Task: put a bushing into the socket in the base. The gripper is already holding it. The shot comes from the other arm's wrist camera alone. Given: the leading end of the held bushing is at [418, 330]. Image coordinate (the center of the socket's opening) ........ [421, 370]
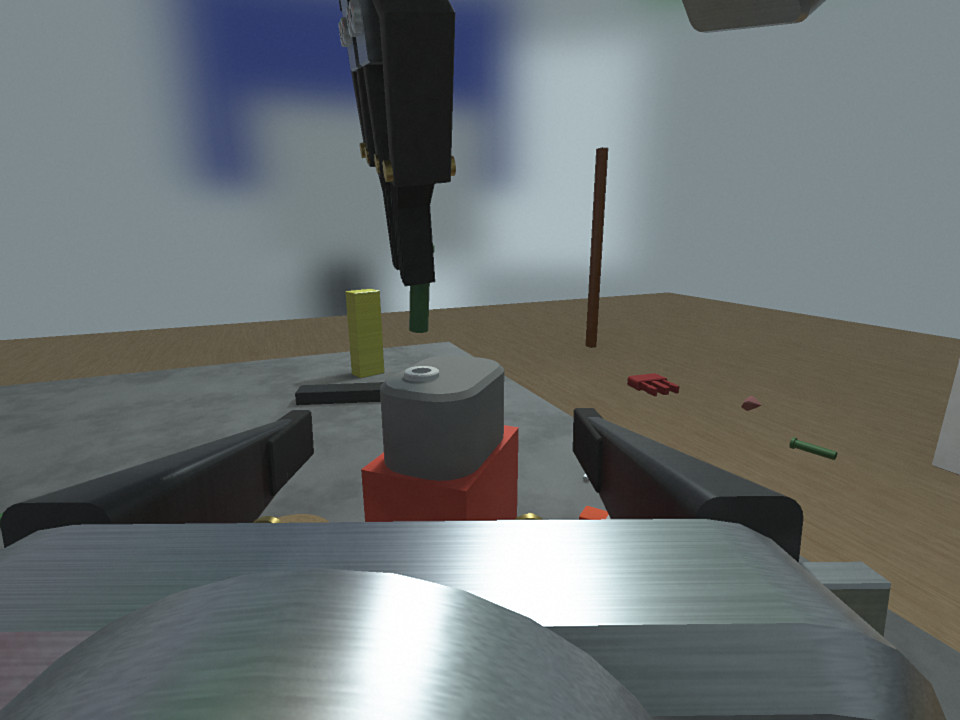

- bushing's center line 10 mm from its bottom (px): [419, 299]
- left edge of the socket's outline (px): [411, 370]
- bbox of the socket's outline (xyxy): [411, 367, 431, 373]
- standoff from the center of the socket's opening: 0.0123 m
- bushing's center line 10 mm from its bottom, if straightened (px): [417, 298]
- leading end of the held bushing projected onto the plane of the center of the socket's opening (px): [420, 367]
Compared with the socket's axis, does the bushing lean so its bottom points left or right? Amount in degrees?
left, 3°
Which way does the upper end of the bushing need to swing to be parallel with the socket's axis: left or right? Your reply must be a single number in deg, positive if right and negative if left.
-3
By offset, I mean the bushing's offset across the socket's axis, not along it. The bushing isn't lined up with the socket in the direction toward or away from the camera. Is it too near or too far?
Too far
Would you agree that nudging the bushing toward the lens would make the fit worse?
No
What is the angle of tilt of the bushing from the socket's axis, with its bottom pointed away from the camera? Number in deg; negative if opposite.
6
